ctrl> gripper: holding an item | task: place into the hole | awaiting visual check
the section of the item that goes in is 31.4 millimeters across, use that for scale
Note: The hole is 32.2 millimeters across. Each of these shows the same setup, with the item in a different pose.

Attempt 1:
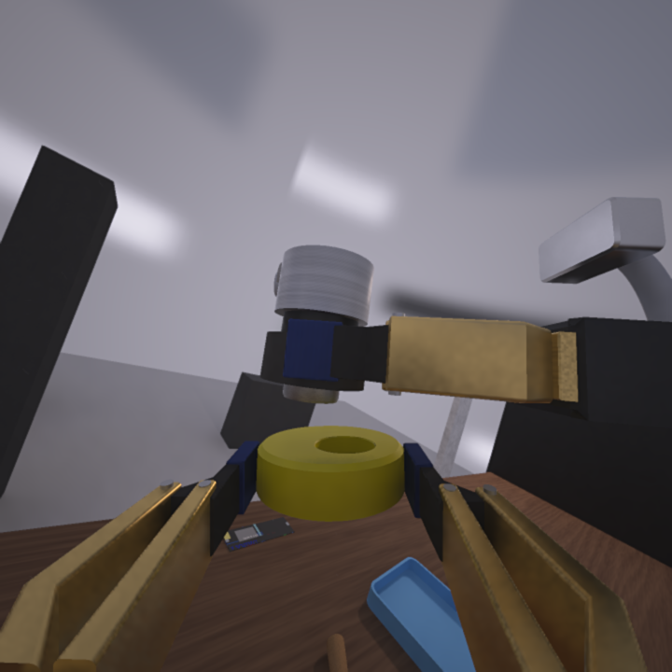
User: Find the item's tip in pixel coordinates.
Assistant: (310, 398)

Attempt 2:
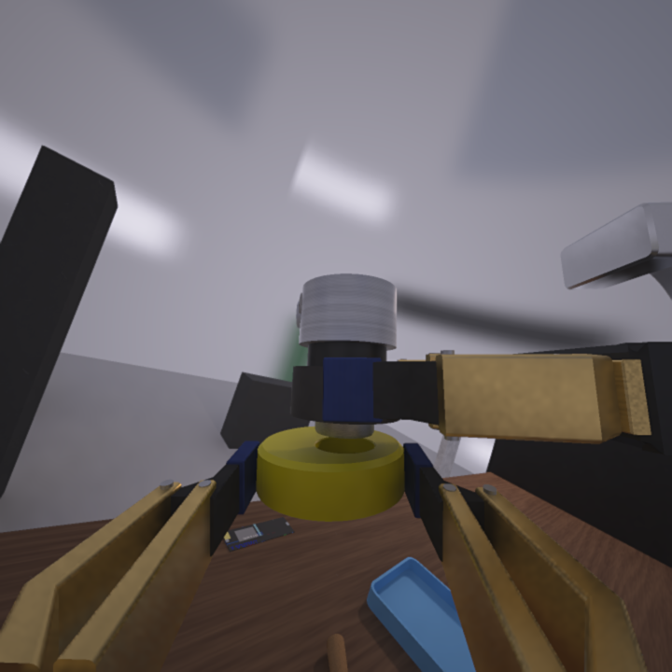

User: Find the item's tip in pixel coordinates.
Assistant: (344, 431)

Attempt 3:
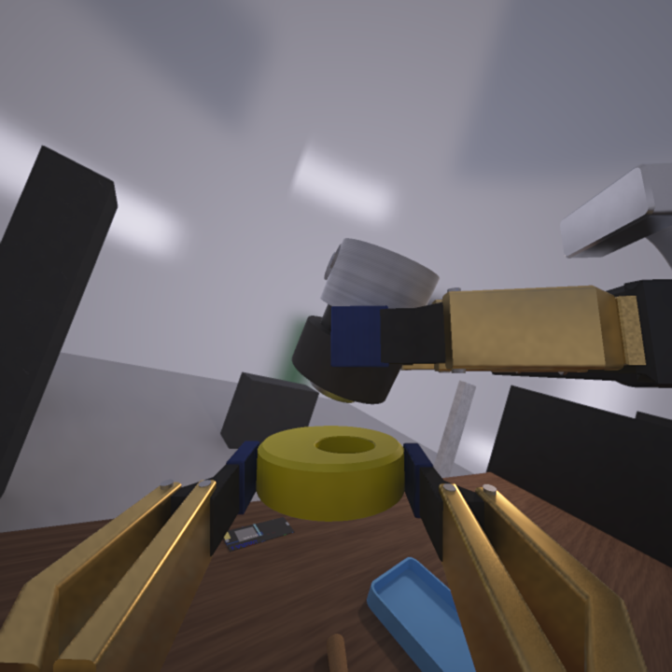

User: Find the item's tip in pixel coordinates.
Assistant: (333, 388)

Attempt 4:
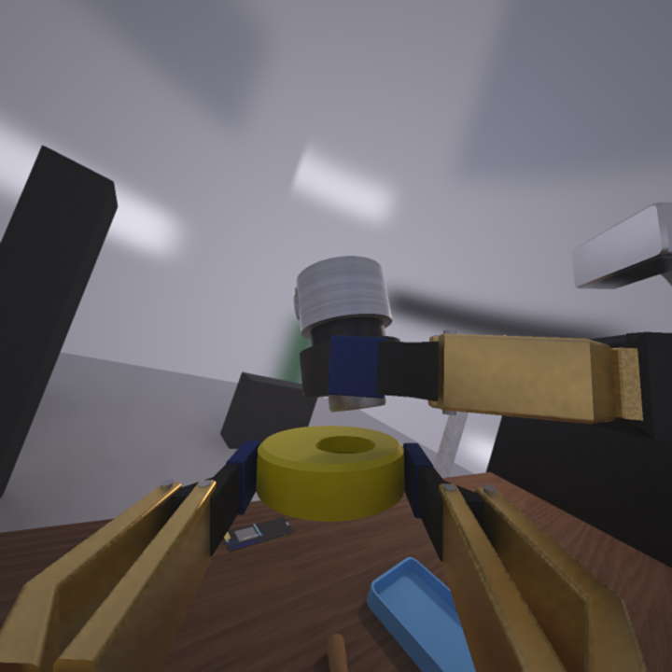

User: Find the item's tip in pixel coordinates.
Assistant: (358, 408)
